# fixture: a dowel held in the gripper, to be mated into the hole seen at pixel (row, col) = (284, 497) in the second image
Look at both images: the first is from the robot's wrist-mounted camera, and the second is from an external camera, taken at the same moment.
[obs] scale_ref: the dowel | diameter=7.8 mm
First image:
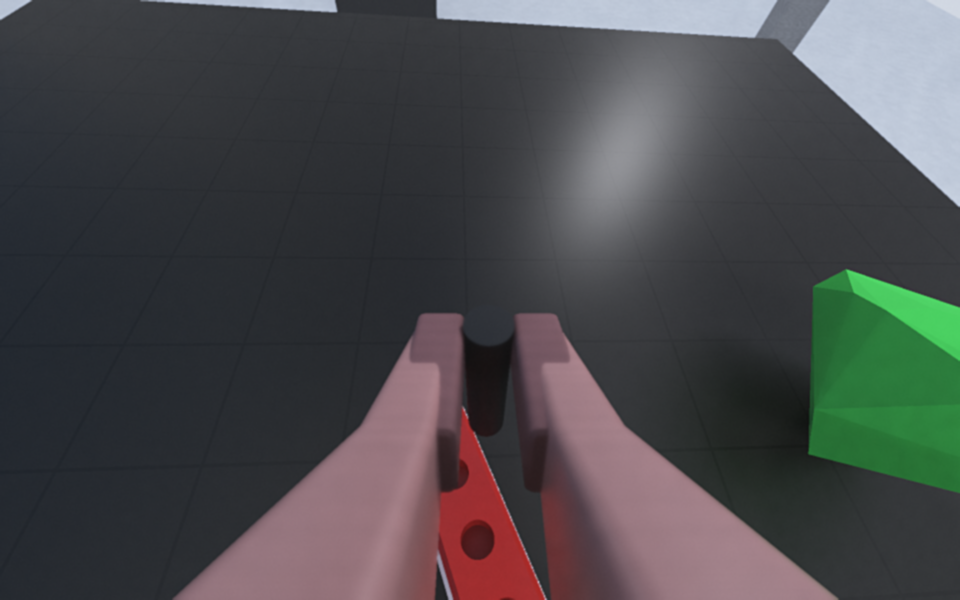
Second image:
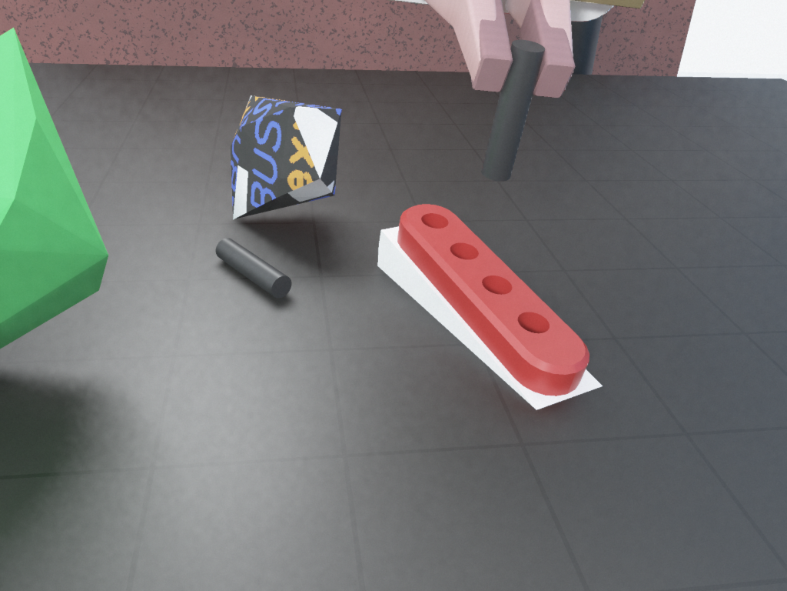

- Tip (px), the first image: [485, 419]
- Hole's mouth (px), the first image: [453, 473]
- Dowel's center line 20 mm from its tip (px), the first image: [487, 372]
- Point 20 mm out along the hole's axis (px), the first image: [449, 448]
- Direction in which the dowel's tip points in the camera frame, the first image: [0.00, 0.67, 0.75]
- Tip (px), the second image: [495, 173]
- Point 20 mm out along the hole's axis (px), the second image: [513, 228]
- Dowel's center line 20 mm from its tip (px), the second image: [514, 101]
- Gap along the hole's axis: 37.0 mm
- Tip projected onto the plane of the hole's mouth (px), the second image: [467, 284]
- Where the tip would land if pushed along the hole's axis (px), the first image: [484, 471]
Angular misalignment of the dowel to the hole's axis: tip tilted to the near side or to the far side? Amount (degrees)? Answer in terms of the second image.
0 degrees
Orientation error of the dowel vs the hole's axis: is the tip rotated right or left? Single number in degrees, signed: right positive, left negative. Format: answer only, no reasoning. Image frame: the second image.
0
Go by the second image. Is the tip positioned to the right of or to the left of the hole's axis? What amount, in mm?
Left, 8.4 mm
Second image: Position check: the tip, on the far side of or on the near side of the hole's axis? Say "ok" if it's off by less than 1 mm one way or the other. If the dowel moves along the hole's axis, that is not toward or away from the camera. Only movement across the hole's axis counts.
Near side
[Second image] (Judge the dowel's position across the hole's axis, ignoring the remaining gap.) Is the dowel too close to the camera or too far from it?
Too close
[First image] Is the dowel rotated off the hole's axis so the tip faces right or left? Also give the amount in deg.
0 degrees
